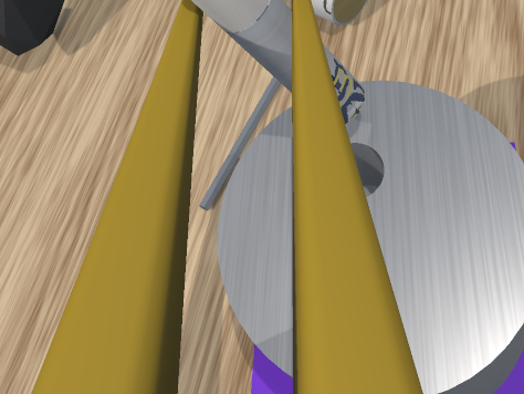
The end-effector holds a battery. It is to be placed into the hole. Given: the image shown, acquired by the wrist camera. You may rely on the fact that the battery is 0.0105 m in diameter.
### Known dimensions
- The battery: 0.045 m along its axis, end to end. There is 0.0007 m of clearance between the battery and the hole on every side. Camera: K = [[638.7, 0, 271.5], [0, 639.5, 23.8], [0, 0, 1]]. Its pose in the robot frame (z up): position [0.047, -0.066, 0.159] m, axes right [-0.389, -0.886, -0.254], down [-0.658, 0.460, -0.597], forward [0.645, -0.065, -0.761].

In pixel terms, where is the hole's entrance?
(353, 170)

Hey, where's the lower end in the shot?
(342, 103)

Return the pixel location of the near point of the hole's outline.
(363, 198)

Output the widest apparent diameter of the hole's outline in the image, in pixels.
61

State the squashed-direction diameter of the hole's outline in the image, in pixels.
56

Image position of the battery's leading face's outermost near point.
(348, 123)

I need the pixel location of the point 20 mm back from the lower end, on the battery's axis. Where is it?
(286, 47)

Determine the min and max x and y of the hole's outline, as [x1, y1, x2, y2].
[323, 143, 384, 199]

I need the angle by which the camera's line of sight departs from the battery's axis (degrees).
43.6

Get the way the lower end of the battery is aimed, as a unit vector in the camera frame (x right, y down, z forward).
[0.56, 0.57, 0.60]

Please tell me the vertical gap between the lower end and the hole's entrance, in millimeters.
7.2

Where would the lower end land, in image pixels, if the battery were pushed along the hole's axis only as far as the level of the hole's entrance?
(348, 121)

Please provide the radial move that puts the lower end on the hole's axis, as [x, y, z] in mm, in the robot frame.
[-10.1, 4.2, 0.0]

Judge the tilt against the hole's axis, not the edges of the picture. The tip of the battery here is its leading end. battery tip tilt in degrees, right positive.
18.0

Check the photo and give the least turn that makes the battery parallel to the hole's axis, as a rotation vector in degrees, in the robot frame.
[16, -12, 0]

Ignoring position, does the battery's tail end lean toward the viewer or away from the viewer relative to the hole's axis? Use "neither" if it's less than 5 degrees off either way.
Away

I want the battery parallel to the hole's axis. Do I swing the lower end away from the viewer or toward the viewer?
Away

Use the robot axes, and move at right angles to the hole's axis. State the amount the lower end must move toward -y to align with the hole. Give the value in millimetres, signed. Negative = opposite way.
-4.2

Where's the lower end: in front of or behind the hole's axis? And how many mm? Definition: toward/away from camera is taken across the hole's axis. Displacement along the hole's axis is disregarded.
10.7 mm behind
